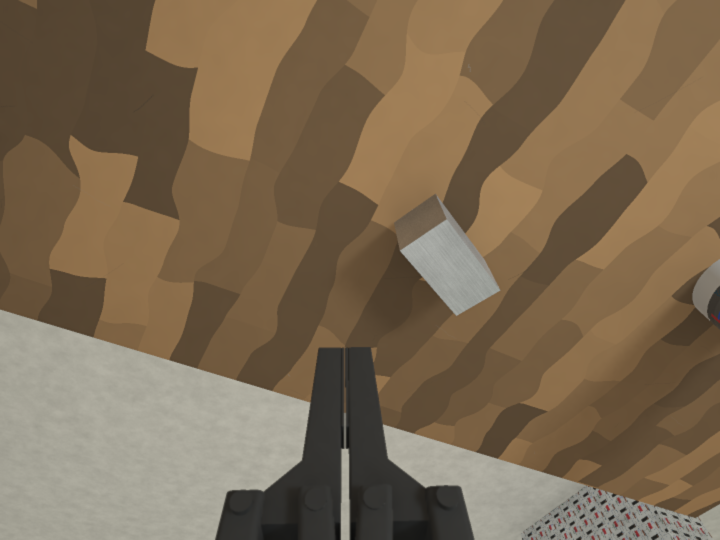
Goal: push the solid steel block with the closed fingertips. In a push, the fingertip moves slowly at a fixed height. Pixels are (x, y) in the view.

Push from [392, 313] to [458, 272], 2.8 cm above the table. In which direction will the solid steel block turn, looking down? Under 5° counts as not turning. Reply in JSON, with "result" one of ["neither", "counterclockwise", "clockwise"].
{"result": "counterclockwise"}
